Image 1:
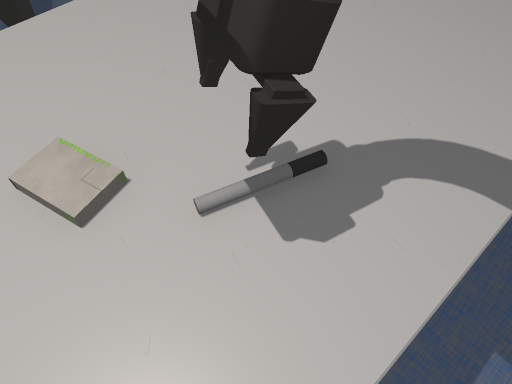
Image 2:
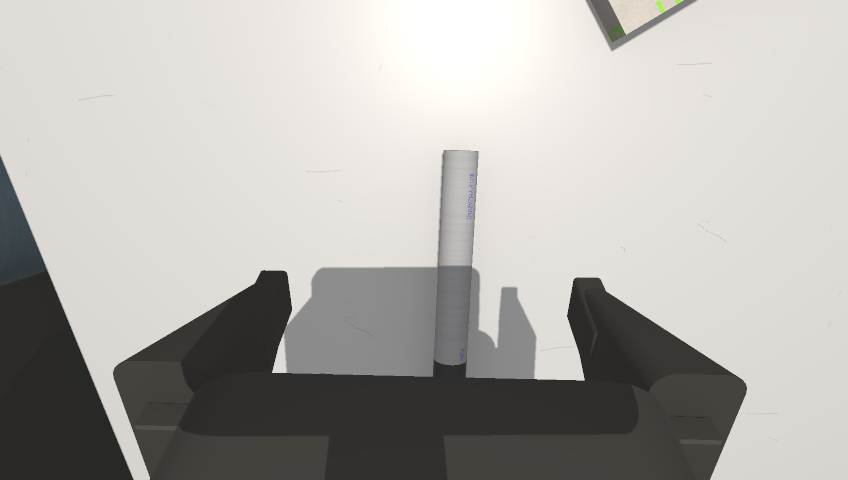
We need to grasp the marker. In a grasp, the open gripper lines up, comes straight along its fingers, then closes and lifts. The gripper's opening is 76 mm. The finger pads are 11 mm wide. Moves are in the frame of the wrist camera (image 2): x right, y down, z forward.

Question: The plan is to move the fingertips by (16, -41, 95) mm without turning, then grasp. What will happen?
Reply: It slips out as the fingers close.

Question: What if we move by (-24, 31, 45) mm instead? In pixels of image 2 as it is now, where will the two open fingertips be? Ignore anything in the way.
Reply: (254, 367) and (469, 372)

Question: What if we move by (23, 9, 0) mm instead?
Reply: (373, 325) and (653, 331)
